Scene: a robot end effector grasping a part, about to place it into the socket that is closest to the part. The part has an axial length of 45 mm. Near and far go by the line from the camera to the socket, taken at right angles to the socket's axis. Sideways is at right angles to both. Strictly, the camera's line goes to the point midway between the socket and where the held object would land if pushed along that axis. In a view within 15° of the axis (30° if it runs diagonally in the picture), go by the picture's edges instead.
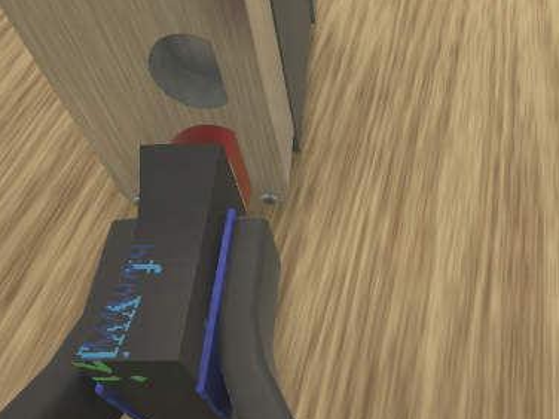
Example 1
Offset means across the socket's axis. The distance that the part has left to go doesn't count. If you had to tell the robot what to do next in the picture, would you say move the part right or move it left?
I'd say move it left.

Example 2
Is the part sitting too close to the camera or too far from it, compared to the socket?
Too close

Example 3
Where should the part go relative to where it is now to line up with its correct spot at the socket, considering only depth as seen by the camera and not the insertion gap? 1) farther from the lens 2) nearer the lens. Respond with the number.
1
